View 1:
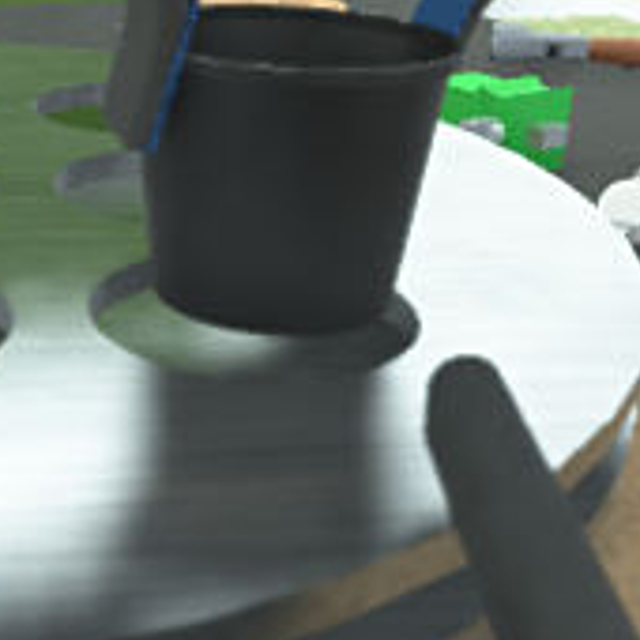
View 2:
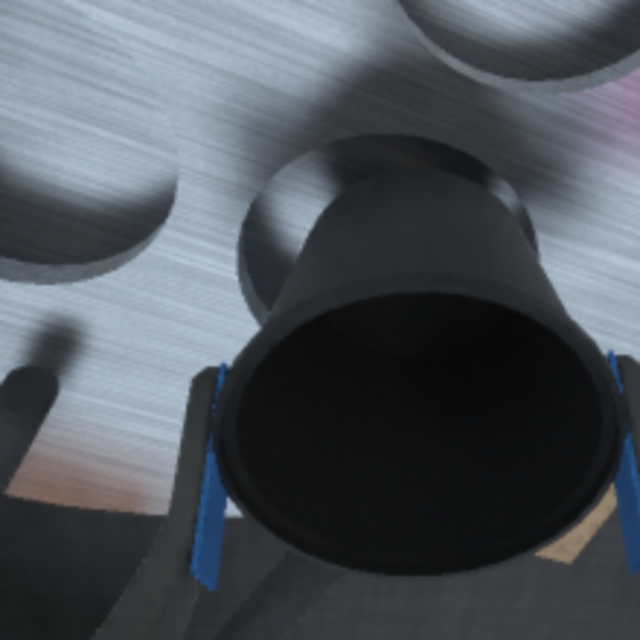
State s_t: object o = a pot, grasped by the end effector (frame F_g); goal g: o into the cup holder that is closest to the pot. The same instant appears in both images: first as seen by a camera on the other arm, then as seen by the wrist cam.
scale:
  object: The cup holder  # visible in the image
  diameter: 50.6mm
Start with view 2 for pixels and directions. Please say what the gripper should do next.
It's lined up and straight, so guide it straight in.
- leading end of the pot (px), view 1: [272, 287]
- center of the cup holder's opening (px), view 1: [253, 308]
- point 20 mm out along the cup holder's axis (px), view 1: [262, 182]
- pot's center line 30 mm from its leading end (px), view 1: [286, 97]
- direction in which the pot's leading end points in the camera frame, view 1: [-0.05, 0.93, 0.36]
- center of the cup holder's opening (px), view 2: [389, 272]
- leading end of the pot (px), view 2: [416, 270]
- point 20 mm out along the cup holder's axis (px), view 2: [386, 349]
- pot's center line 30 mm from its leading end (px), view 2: [419, 397]
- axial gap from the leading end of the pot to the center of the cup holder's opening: 1.9 mm
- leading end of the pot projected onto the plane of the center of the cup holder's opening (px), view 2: [416, 263]
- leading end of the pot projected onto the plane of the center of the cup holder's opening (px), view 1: [271, 299]
